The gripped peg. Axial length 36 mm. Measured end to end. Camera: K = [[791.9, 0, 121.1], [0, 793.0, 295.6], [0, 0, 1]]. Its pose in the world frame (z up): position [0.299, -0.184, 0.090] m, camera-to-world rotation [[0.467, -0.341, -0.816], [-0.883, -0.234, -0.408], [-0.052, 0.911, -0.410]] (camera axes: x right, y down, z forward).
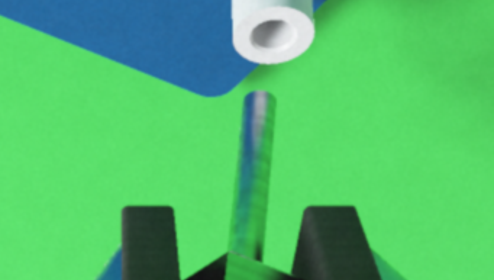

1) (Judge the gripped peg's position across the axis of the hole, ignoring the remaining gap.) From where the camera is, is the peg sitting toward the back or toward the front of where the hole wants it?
back

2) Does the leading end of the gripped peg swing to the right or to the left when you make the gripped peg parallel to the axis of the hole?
left

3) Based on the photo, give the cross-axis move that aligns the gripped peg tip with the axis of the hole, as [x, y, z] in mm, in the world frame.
[8.9, 4.6, 0.0]

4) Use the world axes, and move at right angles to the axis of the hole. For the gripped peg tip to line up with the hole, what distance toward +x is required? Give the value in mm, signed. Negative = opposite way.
8.9

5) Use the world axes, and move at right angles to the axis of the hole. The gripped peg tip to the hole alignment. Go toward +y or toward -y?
+y

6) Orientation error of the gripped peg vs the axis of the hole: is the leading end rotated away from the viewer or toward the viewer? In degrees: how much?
1 degree away

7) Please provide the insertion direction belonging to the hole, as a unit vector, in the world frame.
[0.00, 0.00, -1.00]
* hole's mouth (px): [273, 36]
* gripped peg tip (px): [259, 101]
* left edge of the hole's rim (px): [252, 38]
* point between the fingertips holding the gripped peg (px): [233, 247]
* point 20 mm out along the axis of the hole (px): [277, 173]
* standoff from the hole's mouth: 2.0 mm
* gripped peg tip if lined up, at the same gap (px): [273, 49]
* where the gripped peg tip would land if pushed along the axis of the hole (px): [259, 89]
